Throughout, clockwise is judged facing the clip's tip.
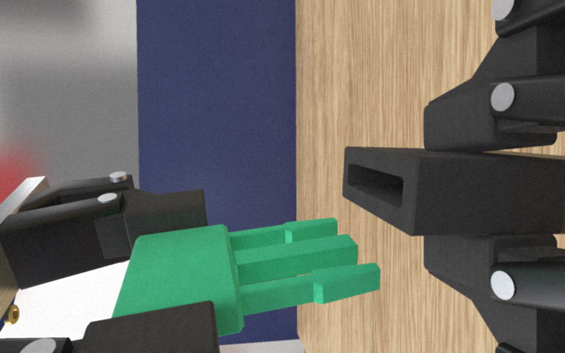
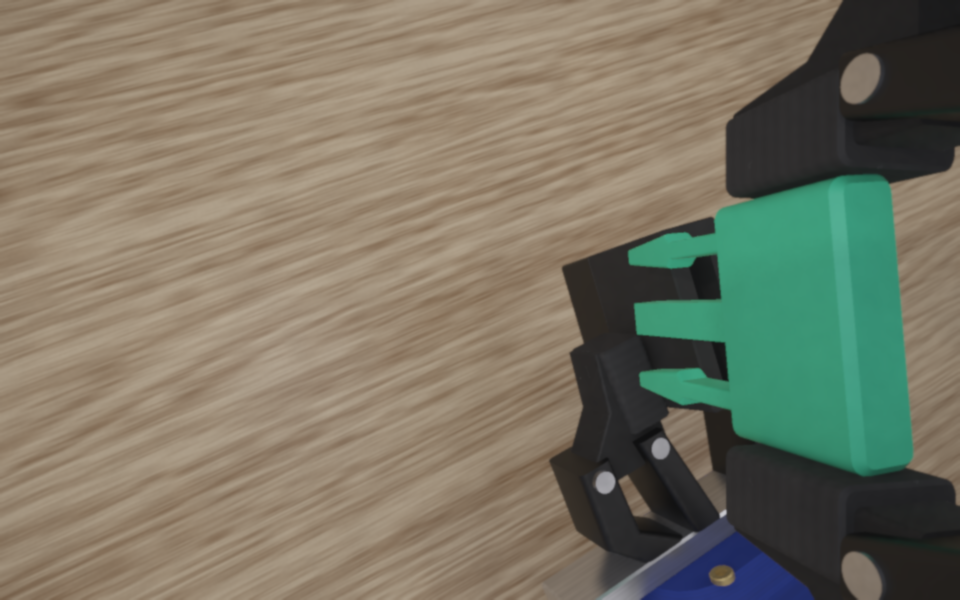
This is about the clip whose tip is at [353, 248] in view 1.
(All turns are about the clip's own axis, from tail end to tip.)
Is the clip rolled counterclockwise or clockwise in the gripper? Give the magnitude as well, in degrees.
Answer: Clockwise, 6°
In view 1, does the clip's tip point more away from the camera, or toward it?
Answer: Away
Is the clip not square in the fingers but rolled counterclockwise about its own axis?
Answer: No
